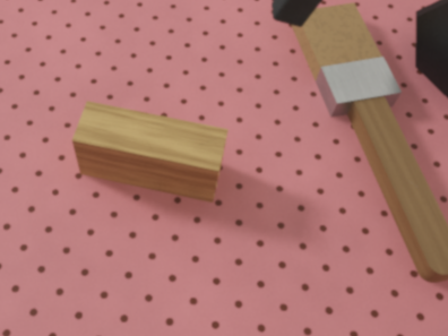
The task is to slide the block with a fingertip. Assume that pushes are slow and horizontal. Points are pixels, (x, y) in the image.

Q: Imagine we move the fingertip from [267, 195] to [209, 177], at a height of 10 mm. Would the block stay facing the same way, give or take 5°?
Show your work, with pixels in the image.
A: In the image, it goes mostly left.
The center of mass is at [151, 152]. Projected to the push's height, it's at [151, 159].
The push's line passes through the center of mass.
Pushing left, through the center of mass, slides it with almost no turn.
Answer: Yes.
